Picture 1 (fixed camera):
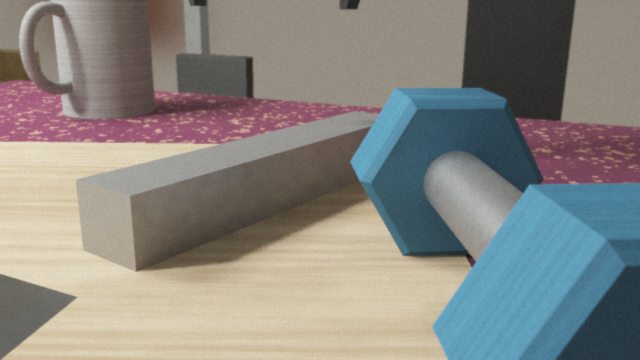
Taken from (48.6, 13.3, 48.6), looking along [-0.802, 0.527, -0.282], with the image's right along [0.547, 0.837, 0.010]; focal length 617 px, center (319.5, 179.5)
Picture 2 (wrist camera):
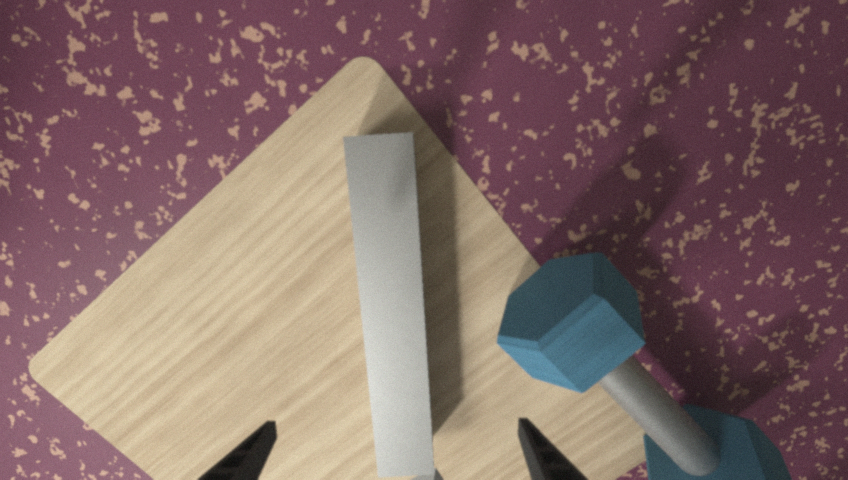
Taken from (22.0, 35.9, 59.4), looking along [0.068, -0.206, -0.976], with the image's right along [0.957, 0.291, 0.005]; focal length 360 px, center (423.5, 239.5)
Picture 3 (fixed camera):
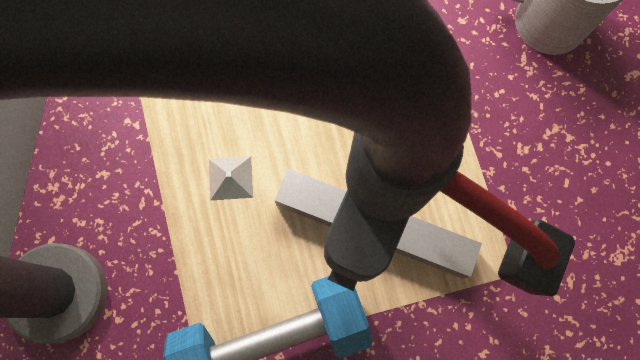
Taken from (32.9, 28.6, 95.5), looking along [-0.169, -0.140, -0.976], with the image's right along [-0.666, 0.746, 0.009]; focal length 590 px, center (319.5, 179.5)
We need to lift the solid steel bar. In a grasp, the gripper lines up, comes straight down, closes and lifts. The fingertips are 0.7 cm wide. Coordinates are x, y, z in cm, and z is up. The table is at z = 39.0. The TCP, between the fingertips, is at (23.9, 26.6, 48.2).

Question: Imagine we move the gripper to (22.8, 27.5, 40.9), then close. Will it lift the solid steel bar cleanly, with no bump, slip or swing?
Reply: Yes
